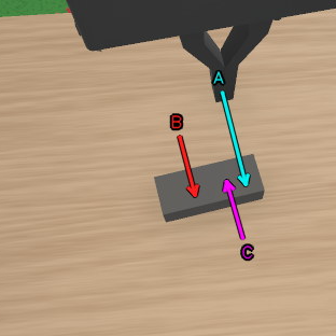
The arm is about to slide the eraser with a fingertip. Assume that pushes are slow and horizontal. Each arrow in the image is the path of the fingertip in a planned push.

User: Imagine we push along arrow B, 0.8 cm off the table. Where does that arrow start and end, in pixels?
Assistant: From (179, 136) to (195, 195)

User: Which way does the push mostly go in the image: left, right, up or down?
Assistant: down

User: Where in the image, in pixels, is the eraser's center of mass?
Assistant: (209, 188)

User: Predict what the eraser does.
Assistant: It slides, and turns counterclockwise by about 30° (seen from above).
